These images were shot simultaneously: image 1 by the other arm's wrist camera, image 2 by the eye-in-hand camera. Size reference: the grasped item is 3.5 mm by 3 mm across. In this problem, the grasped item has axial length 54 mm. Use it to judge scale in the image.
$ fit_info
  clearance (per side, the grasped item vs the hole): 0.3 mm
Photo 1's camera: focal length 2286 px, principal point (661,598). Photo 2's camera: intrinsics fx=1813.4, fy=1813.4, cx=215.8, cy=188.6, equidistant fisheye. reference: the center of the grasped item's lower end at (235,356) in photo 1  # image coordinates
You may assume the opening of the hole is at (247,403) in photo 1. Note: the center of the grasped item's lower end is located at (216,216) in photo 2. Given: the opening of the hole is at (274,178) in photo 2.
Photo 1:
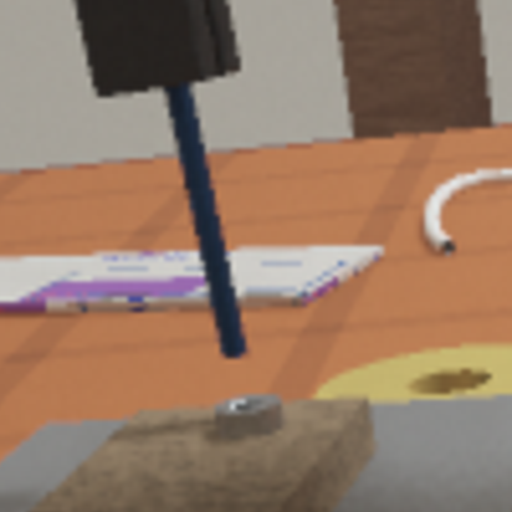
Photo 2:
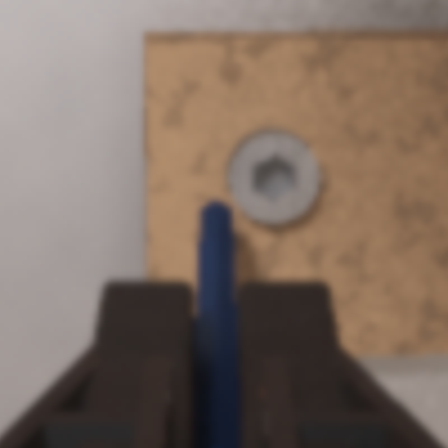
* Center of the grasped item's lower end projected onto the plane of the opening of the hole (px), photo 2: (212,205)
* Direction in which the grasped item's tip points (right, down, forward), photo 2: [0.00, -0.28, 0.96]
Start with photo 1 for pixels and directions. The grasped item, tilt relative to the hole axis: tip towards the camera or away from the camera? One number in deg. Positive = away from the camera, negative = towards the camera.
-5
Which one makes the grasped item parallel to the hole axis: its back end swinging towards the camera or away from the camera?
Towards
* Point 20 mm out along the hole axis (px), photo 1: (221,245)
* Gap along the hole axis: 5 mm
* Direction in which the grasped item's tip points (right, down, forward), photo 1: [0.16, 0.95, 0.28]
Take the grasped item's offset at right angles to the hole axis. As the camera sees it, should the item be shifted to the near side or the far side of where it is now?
the near side
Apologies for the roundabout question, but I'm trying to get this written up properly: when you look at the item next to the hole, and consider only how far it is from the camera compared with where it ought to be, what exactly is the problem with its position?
It's too far from the camera
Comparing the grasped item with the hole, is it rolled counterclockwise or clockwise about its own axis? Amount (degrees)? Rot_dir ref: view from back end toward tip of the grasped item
Unclear from this view: somewhere between 25° clockwise and 4° counterclockwise. I'd look again from closer, or from another side.
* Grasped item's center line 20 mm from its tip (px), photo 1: (201,198)
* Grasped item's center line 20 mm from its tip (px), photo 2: (216,292)
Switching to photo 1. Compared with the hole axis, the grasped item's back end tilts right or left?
Left
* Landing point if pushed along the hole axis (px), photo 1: (241,391)
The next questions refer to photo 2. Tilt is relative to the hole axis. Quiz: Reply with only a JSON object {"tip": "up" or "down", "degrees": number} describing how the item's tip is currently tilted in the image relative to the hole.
{"tip": "up", "degrees": 4}
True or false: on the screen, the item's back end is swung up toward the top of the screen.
False
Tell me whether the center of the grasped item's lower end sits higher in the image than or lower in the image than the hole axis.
Lower
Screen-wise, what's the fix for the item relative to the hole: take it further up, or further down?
Take it further up on the screen.
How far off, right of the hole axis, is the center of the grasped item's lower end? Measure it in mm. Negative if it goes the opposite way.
-6
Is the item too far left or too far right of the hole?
left
